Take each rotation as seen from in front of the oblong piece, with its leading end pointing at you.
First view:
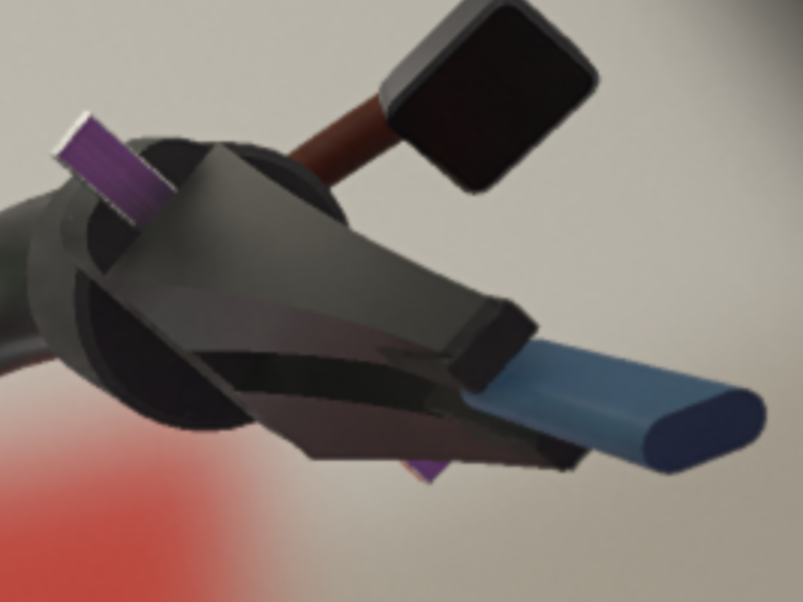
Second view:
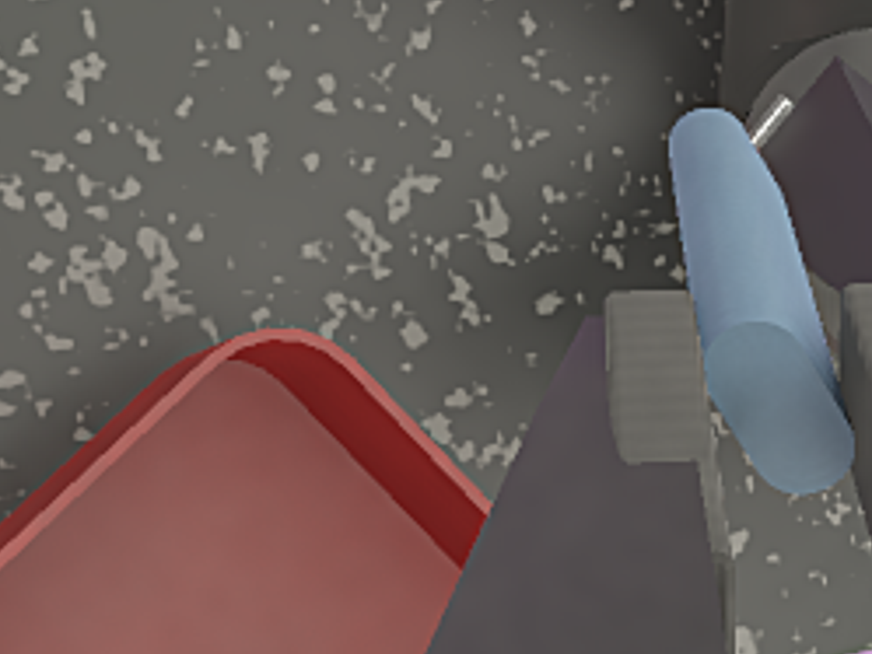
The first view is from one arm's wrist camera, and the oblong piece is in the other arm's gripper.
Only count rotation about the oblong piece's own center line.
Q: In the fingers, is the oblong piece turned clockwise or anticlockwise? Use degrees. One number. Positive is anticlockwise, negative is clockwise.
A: -29
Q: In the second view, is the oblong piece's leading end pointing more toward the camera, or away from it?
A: Away
